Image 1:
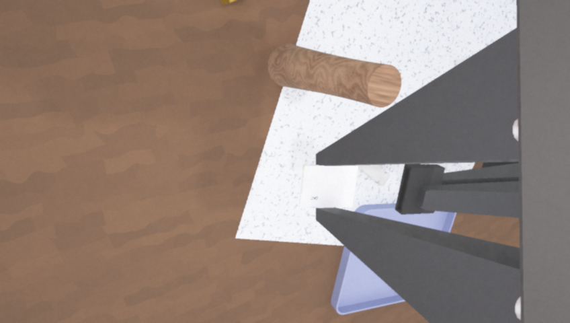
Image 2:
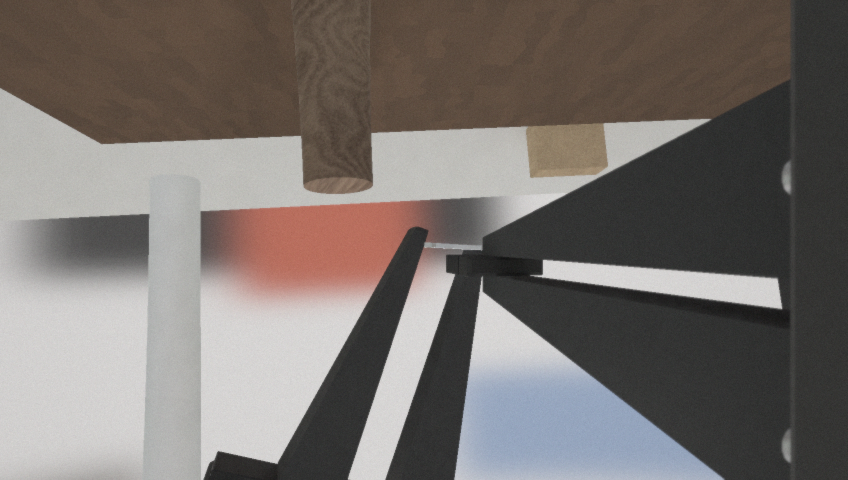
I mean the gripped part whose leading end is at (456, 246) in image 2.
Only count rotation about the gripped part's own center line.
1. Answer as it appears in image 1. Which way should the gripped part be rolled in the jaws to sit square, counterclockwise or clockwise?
counterclockwise
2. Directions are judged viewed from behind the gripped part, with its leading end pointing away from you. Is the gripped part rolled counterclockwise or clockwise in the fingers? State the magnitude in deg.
16° clockwise
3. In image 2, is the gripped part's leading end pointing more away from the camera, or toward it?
toward
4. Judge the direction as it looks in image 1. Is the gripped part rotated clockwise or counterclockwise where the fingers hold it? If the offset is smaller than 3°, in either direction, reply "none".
clockwise
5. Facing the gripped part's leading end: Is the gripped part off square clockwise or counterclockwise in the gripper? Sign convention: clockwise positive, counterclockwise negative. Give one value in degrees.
-16
